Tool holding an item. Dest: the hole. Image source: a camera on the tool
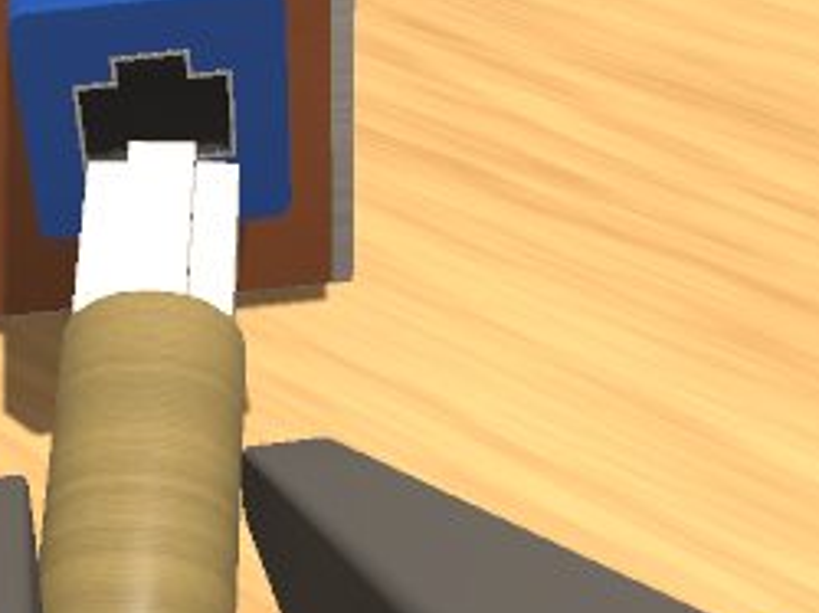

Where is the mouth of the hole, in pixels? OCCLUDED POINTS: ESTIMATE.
(156, 121)
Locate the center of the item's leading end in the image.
(165, 189)
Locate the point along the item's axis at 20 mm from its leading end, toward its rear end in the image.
(150, 398)
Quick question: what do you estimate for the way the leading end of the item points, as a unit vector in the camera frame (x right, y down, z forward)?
[0.06, -0.87, 0.49]
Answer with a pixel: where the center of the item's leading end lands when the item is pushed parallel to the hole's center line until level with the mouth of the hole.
(157, 120)
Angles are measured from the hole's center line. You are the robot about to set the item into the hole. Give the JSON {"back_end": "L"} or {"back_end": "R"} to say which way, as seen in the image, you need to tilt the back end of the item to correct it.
{"back_end": "R"}
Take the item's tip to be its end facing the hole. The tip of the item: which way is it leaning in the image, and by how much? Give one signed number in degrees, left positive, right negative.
-8°
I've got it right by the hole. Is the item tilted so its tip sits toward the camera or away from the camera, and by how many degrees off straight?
Tip toward the camera, 13°
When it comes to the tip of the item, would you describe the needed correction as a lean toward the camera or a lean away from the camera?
Away
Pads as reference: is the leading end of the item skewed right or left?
Right
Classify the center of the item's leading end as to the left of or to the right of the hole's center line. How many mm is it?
0.2 mm right
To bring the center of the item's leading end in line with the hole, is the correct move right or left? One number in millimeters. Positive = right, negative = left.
-0.2
